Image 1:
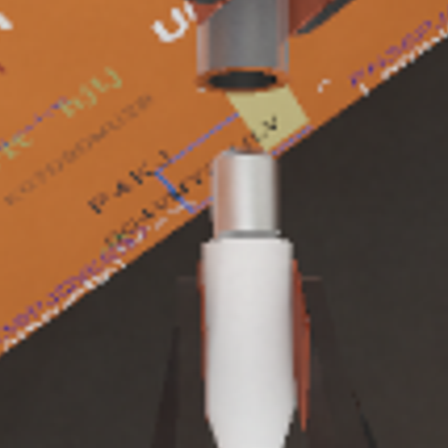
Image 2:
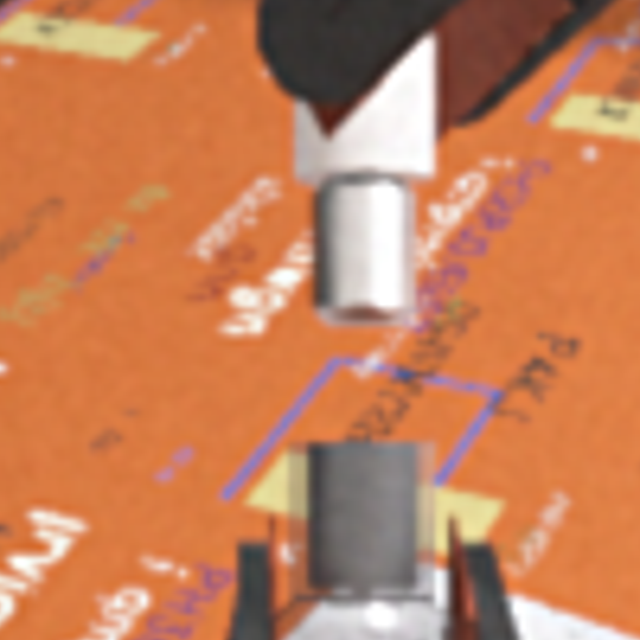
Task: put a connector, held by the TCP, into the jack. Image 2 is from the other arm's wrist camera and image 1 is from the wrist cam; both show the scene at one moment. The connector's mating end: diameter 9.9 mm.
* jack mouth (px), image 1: [242, 80]
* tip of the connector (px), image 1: [244, 152]
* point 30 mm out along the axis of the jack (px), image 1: [247, 277]
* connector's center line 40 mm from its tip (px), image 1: [250, 421]
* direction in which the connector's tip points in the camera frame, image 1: [-0.02, -0.99, 0.15]
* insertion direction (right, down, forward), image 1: [-0.02, -0.99, 0.15]
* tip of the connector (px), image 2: [362, 324]
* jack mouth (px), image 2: [362, 442]
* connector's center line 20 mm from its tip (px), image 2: [363, 114]
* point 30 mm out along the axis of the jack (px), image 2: [363, 127]
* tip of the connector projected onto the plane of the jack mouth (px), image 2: [362, 442]
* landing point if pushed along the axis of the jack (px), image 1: [242, 80]
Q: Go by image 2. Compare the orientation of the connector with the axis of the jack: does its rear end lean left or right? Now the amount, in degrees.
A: 0°
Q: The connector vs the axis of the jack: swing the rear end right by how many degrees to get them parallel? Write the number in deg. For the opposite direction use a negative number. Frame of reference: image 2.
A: 0
